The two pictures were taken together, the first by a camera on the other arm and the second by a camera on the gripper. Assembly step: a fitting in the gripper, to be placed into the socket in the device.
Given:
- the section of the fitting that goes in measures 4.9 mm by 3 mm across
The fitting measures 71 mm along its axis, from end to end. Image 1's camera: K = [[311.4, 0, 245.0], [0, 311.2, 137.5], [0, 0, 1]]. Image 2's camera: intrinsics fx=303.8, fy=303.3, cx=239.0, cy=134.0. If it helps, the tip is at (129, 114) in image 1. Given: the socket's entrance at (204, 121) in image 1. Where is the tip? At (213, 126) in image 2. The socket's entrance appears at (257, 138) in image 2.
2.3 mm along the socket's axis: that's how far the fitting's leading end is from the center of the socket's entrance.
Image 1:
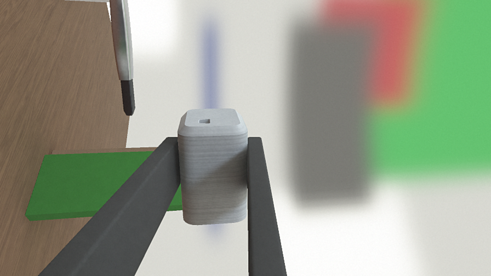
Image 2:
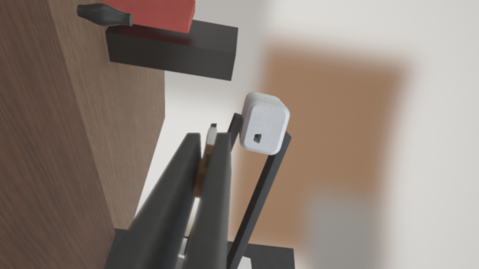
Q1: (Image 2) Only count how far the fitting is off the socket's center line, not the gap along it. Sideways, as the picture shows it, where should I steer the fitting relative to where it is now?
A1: Further right
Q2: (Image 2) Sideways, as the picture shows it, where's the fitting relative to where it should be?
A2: Too far left
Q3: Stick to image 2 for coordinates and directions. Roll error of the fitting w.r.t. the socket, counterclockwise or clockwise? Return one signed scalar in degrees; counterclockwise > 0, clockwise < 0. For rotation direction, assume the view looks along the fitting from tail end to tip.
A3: 1
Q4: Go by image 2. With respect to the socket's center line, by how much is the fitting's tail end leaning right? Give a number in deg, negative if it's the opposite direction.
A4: 1
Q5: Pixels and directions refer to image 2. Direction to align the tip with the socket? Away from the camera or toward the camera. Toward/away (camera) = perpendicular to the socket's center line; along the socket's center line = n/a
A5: Away
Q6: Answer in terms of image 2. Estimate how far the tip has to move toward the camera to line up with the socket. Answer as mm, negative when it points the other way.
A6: -7.8
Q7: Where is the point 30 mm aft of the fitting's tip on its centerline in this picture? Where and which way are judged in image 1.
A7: (120, 16)
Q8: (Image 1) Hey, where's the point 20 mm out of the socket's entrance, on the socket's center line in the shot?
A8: (202, 59)
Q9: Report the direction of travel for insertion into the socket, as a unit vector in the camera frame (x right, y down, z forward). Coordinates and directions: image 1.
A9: [-0.01, 0.95, 0.33]
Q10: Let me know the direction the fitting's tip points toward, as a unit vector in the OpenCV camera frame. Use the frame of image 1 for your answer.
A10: [-0.03, 0.95, 0.32]
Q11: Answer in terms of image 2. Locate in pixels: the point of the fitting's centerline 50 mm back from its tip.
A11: (207, 160)
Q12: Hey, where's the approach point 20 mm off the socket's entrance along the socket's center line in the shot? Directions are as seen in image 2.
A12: (260, 150)
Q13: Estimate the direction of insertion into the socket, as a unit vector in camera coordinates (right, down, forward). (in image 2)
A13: [-0.02, -0.27, 0.96]
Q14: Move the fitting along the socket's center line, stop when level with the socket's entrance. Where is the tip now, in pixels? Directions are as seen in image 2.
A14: (213, 125)
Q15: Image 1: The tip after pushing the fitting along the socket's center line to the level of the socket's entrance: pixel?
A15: (130, 121)
